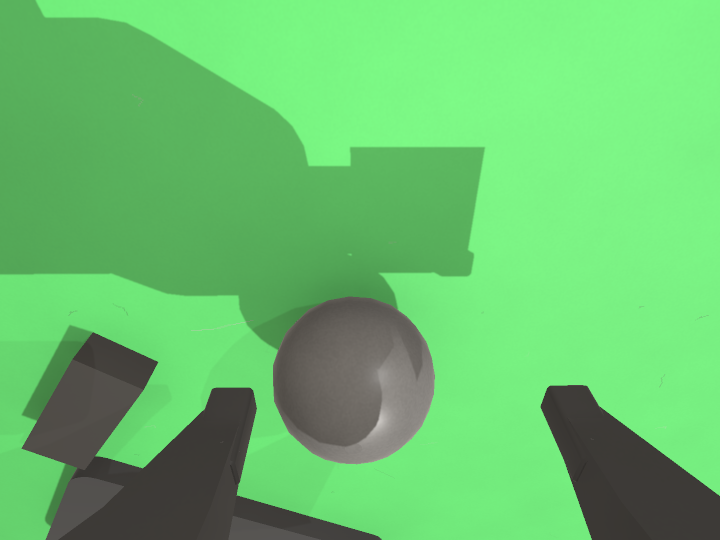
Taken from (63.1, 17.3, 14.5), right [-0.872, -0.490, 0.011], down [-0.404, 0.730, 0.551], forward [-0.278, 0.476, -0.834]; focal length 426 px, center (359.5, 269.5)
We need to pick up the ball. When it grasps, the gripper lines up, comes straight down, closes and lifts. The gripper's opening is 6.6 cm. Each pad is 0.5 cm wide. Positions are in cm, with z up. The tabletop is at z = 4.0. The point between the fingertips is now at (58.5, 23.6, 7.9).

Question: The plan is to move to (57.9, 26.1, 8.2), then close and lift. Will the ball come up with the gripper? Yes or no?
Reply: No

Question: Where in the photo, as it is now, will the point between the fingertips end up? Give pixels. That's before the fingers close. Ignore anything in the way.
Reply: (366, 469)

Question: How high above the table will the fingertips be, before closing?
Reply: 4.2 cm

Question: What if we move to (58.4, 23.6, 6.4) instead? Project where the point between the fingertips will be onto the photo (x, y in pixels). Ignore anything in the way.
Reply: (394, 349)

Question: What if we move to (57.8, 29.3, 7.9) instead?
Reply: (316, 517)
